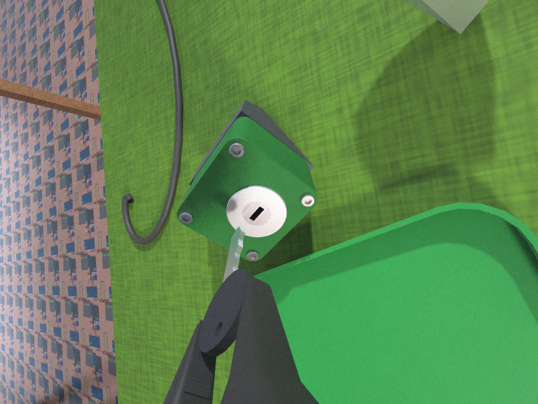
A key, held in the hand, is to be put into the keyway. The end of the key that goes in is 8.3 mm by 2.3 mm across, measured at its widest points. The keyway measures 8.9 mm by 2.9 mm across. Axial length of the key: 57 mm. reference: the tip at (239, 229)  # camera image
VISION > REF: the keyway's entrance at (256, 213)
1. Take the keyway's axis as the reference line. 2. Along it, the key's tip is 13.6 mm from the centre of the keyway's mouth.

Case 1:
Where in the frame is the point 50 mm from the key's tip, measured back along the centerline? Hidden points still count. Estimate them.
(223, 326)
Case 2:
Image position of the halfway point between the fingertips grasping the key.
(231, 305)
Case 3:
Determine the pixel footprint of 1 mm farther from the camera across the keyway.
1.7
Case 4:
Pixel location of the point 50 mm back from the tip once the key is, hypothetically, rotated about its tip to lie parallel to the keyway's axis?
(224, 331)
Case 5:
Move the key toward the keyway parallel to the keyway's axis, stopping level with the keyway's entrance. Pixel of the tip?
(242, 212)
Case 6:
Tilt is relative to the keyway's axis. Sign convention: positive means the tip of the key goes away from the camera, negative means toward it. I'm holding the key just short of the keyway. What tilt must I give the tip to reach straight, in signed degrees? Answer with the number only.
-2
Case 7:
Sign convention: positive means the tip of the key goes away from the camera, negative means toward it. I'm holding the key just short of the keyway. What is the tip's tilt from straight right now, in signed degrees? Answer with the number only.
2
